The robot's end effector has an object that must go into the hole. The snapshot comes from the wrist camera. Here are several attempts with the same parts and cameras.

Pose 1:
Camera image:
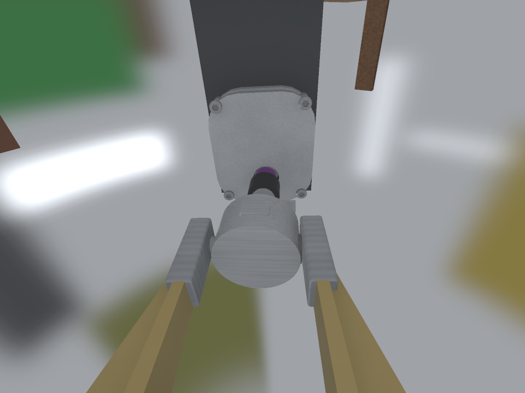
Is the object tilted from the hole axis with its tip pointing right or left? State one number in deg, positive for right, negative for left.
2
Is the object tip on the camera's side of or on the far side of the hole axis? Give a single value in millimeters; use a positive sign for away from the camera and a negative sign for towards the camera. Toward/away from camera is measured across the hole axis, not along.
-1.6
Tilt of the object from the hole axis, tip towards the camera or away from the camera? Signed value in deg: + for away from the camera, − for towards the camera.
0
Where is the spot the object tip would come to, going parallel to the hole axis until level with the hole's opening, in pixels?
(266, 175)

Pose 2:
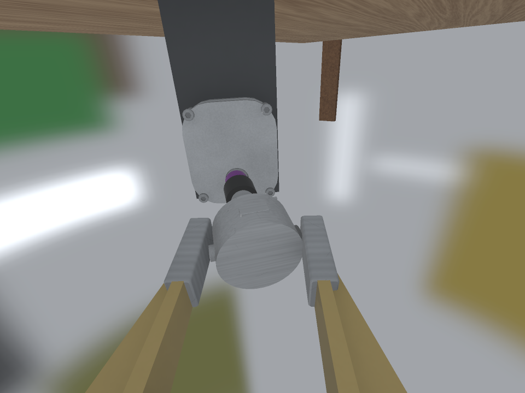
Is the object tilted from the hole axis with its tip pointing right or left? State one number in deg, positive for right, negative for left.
-9
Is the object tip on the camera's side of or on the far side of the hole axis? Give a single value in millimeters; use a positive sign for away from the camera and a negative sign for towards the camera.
-6.1
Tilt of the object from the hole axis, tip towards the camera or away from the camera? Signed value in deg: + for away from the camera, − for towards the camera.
-4
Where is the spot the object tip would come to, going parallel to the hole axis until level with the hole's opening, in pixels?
(236, 169)

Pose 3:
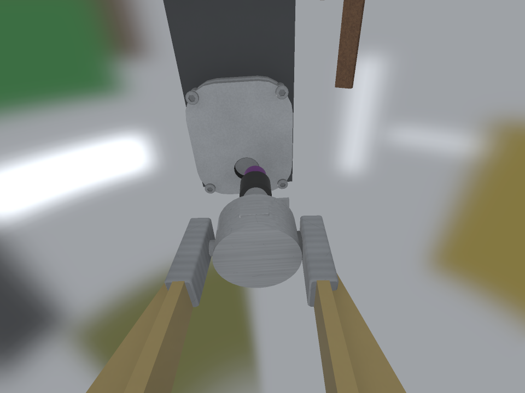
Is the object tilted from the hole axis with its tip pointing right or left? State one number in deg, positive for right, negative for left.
0
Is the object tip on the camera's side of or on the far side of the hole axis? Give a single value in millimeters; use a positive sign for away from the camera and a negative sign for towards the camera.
1.4
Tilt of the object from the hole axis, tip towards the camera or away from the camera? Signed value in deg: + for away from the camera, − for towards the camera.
-1
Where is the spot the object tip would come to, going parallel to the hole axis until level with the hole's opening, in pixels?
(255, 171)

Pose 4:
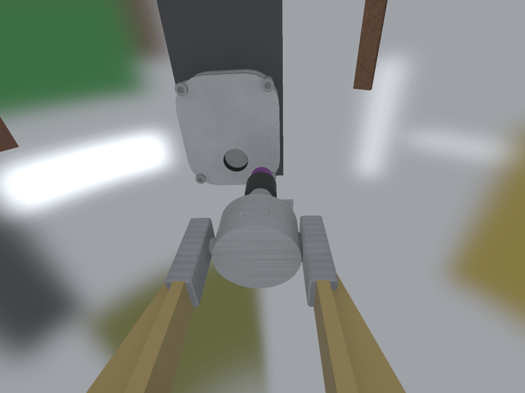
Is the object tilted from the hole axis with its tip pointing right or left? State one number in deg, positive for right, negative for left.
0
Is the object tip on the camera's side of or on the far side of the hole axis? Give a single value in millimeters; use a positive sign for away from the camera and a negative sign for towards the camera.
2.0
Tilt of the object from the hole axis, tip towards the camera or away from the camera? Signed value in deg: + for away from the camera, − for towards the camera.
0
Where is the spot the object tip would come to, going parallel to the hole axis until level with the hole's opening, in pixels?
(262, 168)

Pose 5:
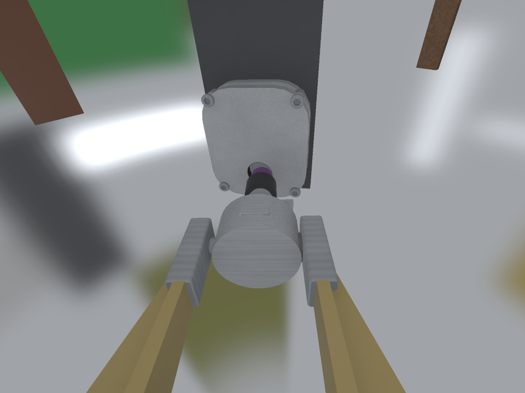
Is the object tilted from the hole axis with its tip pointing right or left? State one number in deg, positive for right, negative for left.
-8
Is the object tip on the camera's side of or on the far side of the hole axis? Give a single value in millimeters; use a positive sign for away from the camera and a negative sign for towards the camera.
0.4
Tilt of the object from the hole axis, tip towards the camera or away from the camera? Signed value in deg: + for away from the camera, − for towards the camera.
8
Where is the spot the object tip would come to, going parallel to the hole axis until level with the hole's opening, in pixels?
(262, 174)

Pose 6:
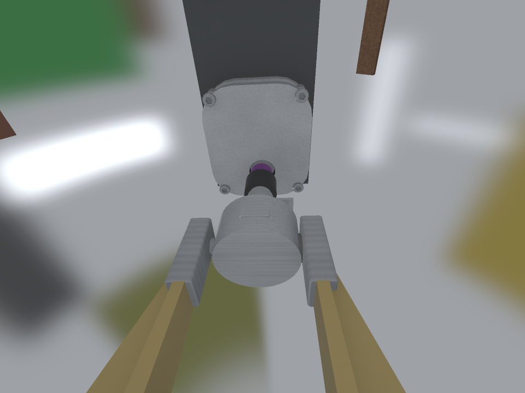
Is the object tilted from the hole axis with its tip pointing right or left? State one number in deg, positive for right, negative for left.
0
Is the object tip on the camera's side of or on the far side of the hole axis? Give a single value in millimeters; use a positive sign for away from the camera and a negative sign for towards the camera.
0.0
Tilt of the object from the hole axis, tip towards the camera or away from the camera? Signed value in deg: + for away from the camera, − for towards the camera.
0
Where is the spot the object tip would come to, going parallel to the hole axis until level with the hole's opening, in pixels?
(261, 171)

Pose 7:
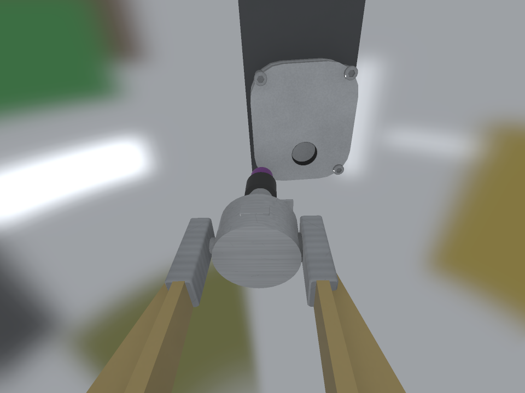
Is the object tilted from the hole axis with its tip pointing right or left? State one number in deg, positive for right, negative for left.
4
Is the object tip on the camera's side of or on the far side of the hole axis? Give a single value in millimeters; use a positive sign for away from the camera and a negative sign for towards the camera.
3.4
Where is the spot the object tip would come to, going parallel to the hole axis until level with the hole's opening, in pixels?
(261, 171)

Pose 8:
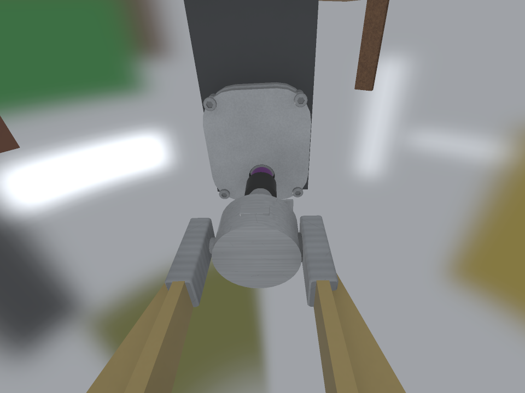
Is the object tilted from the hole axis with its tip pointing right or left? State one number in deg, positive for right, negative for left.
0
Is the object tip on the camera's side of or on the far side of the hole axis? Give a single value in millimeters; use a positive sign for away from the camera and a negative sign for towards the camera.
0.0
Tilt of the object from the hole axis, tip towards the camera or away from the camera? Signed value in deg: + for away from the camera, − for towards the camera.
0
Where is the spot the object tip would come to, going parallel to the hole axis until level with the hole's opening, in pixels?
(261, 176)
